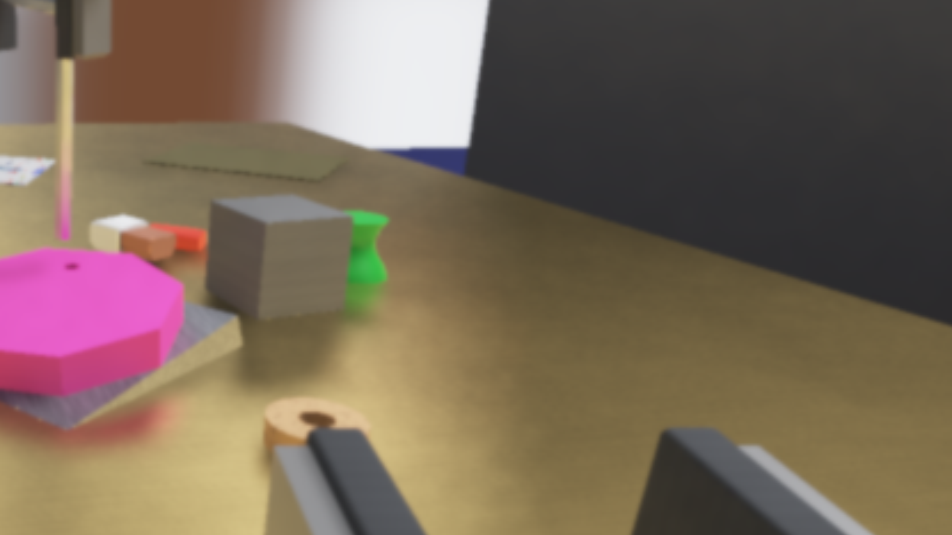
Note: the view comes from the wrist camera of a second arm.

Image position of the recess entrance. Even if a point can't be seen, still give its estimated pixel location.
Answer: (71, 266)

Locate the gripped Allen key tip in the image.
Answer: (62, 237)

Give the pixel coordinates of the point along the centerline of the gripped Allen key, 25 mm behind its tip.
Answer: (63, 169)

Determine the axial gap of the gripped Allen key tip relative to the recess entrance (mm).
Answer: 11

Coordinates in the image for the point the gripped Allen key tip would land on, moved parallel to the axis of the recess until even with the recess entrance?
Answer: (64, 266)

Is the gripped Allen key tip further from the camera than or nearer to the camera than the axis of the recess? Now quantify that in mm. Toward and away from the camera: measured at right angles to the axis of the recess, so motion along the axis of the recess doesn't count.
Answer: 1 mm further

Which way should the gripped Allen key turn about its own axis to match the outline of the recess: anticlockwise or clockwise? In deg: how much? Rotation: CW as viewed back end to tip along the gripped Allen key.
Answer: Can't tell exactly from this view: probably between 45.0° clockwise and 18.0° anticlockwise. I'd look again from closer, or from another side.

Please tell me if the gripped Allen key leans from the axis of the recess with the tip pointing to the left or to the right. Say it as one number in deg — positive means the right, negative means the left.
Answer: -3.9

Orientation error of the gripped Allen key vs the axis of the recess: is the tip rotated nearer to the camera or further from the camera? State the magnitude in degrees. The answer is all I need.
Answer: 7.4° further

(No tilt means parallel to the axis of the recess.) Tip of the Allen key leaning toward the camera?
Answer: No
